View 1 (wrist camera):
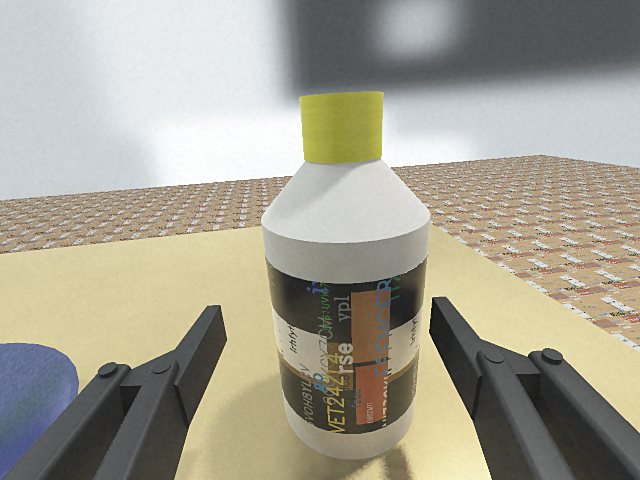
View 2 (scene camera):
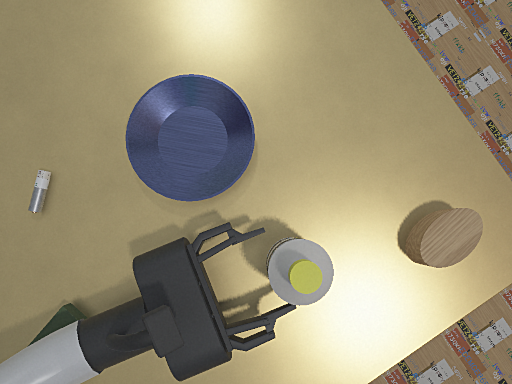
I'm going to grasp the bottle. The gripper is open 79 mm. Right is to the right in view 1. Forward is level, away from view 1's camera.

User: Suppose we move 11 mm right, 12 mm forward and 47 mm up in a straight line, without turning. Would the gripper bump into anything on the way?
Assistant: No
